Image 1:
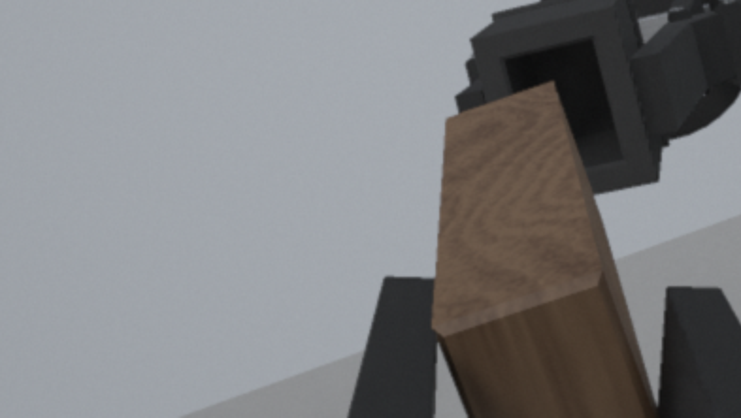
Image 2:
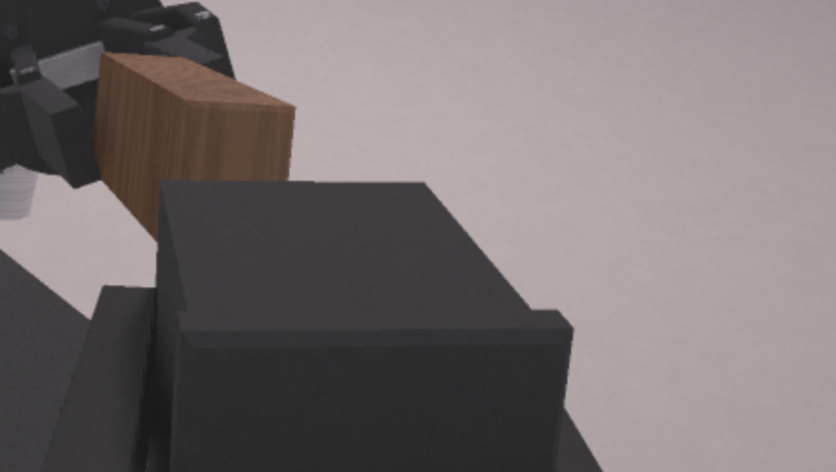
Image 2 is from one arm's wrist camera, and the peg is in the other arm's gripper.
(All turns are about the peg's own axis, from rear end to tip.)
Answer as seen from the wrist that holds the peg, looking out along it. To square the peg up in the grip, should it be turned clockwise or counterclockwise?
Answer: Clockwise
